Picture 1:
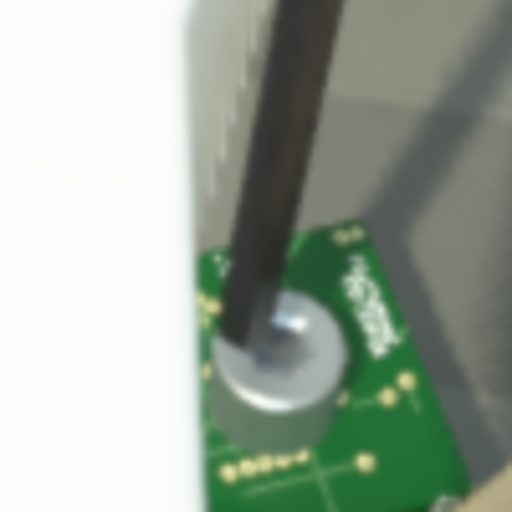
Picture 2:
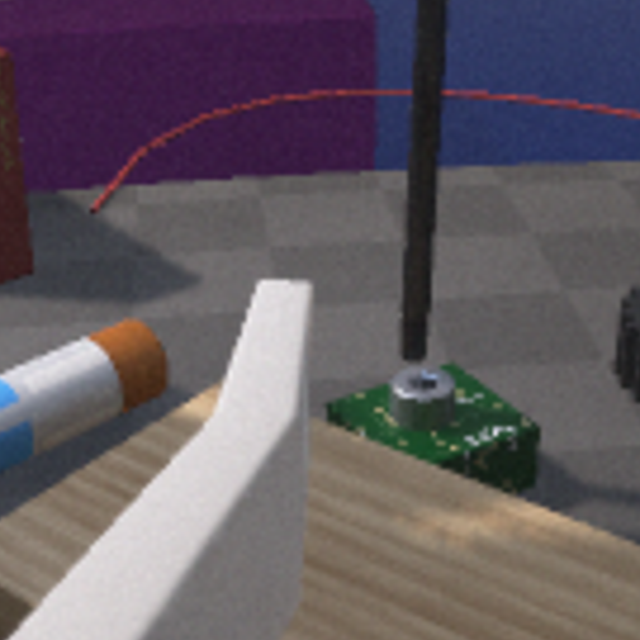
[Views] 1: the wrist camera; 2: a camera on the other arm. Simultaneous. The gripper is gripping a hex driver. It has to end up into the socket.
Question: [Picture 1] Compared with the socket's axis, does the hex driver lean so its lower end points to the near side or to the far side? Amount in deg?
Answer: 1.3° to the near side
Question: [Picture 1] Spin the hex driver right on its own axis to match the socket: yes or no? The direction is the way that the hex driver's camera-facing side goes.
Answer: Yes
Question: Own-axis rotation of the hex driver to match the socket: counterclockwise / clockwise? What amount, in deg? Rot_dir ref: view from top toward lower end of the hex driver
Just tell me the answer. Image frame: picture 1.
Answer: 14.5° counterclockwise
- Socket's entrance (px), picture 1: (279, 345)
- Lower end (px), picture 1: (243, 328)
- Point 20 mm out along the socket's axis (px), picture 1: (302, 200)
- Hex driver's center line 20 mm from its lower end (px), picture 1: (274, 178)
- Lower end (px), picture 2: (413, 356)
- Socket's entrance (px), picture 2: (423, 381)
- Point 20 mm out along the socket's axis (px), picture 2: (425, 289)
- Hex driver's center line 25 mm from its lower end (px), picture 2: (419, 242)
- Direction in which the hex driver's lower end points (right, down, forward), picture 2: [-0.07, 0.84, 0.55]
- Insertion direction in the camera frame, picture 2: [-0.04, 0.86, 0.51]
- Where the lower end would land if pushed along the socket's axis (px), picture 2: (413, 372)
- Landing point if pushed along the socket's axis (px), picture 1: (239, 353)
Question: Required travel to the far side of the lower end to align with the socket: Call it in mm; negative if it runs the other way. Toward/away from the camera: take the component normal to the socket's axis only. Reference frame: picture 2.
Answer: -3.3
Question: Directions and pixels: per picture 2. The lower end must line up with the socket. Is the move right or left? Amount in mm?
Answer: 2.1 mm right
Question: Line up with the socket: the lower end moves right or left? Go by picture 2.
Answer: Right
